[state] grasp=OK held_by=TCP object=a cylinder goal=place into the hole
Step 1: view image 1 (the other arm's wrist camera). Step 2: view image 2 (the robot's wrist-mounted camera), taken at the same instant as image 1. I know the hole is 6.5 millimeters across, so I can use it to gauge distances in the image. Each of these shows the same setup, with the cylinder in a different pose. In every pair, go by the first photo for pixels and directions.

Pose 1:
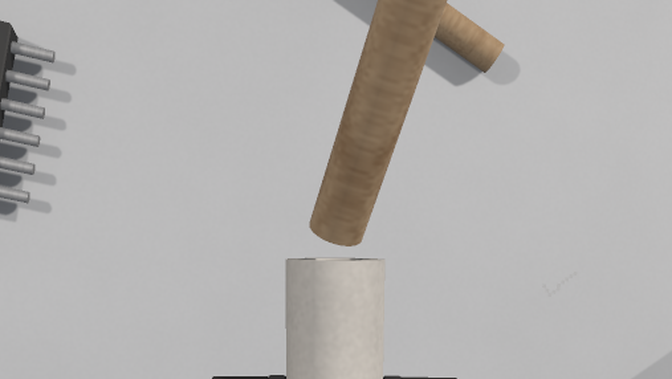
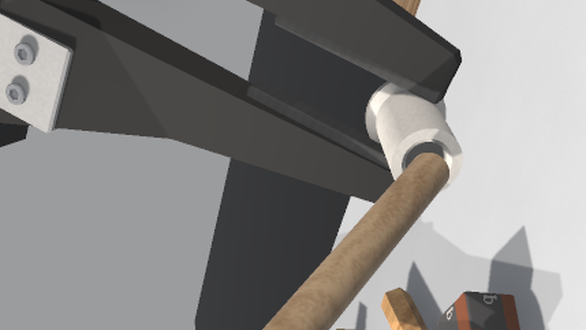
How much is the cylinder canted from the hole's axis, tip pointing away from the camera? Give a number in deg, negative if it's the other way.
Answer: 27.1
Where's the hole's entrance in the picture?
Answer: (335, 259)
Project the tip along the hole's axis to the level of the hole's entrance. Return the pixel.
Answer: (335, 259)

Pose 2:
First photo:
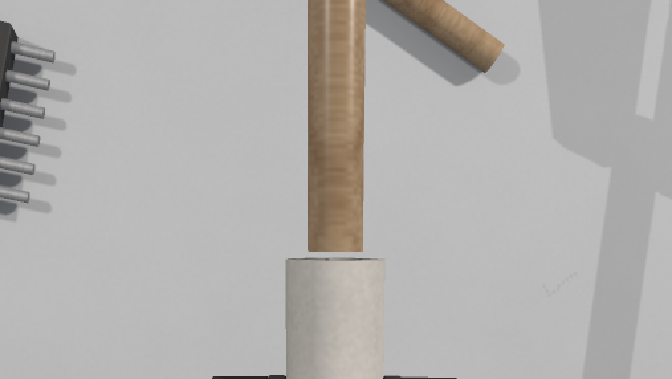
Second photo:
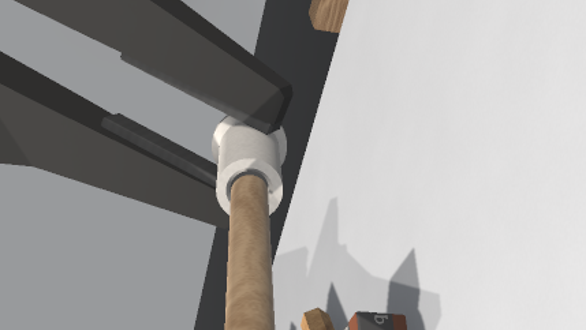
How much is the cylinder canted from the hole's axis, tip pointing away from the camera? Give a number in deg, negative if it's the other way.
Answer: 0.0
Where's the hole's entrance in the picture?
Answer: (335, 259)
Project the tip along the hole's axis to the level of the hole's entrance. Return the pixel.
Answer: (335, 259)

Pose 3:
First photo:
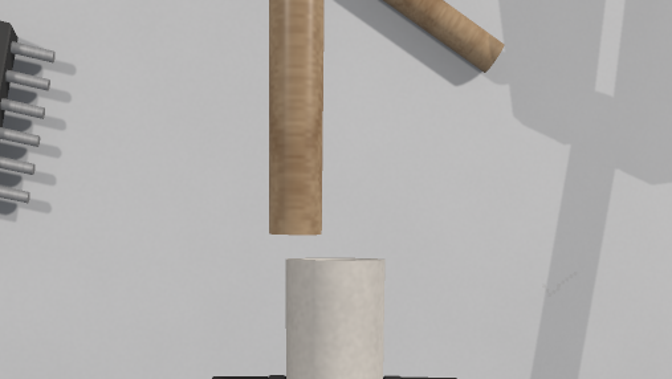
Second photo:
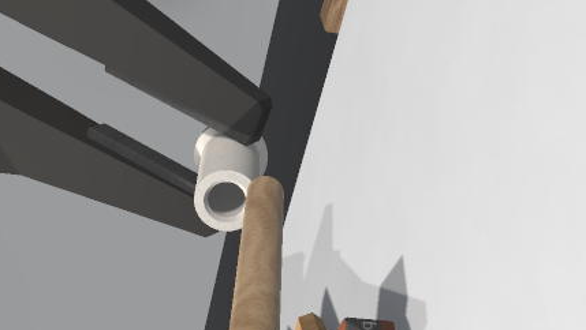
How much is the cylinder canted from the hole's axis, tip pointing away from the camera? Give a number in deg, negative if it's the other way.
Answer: 1.8
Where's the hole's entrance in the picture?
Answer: (335, 259)
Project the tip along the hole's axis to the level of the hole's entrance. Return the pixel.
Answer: (295, 257)

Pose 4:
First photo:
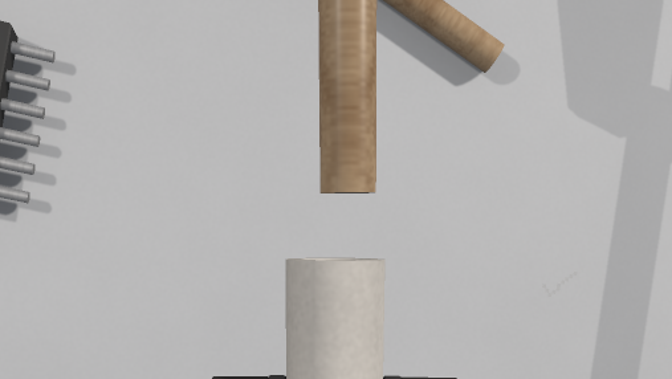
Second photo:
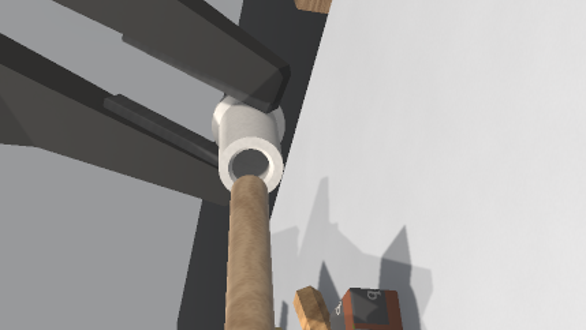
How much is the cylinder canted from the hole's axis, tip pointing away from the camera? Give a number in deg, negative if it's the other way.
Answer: 1.5
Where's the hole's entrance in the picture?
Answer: (335, 259)
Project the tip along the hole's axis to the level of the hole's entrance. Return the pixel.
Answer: (347, 259)

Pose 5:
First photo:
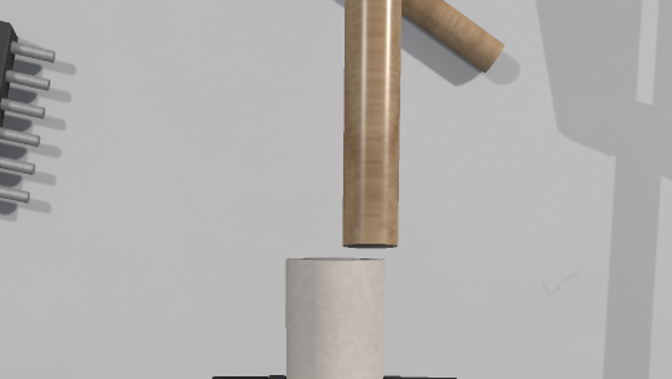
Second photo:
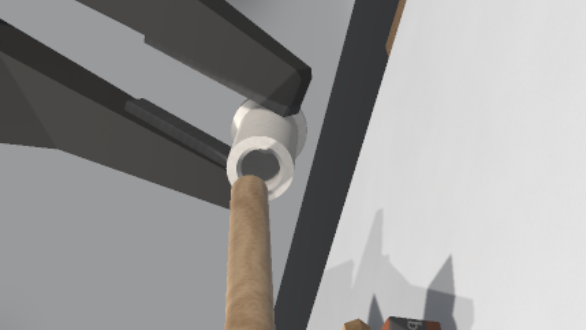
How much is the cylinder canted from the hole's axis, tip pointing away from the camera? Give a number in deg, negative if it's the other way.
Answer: -5.7
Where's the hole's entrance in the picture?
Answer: (335, 259)
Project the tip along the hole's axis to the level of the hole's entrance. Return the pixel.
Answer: (369, 259)

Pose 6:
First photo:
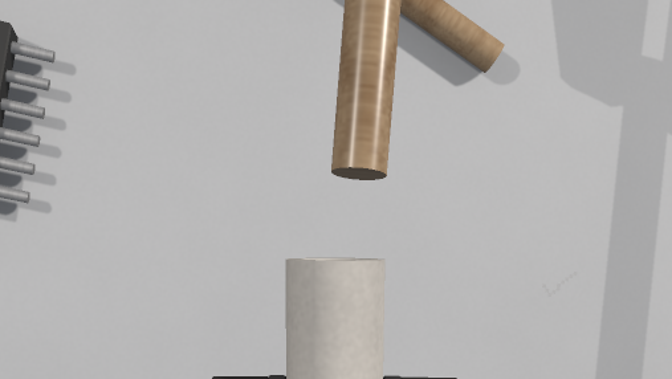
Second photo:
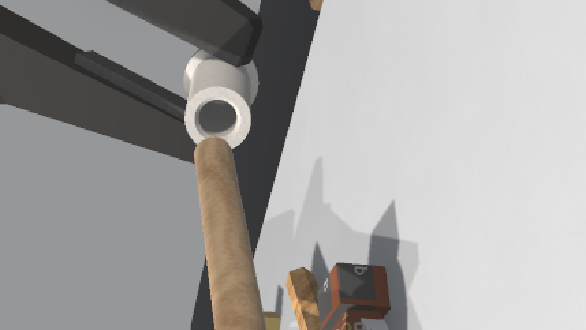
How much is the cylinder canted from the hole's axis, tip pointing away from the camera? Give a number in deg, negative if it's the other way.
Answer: -8.1
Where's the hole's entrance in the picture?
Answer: (335, 259)
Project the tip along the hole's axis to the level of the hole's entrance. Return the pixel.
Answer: (357, 259)
